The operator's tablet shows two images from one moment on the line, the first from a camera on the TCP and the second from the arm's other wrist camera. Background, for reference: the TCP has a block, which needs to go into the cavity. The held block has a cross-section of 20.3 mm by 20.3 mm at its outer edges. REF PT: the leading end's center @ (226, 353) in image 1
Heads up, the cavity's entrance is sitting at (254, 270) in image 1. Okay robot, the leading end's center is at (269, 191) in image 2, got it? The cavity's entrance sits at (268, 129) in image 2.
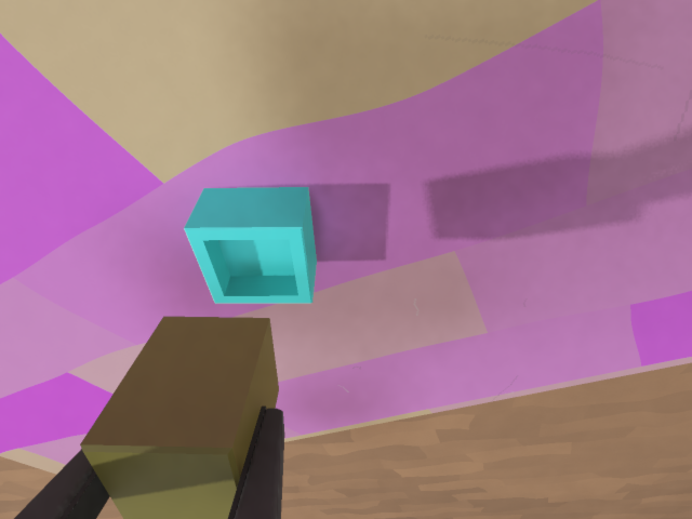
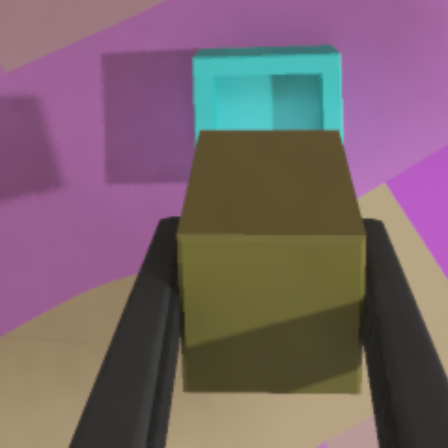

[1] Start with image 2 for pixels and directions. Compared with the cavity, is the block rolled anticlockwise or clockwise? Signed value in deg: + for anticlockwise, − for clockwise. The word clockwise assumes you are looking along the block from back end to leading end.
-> -1
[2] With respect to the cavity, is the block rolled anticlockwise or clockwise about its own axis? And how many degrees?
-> Clockwise, 1°
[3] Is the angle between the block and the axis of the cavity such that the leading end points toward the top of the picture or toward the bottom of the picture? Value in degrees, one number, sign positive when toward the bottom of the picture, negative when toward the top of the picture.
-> -12
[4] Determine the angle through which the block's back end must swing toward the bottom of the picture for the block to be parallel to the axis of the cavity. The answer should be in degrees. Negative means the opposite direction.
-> -12
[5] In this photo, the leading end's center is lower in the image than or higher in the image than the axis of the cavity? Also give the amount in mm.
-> Lower, 3.1 mm
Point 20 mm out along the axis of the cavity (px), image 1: (237, 334)
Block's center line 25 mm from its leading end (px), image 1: (177, 477)
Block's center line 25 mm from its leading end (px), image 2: (271, 307)
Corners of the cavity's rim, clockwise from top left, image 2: (211, 76), (322, 73), (325, 184), (214, 186)
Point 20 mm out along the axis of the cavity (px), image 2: (268, 158)
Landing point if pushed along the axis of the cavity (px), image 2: (269, 146)
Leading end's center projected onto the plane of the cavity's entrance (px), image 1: (251, 261)
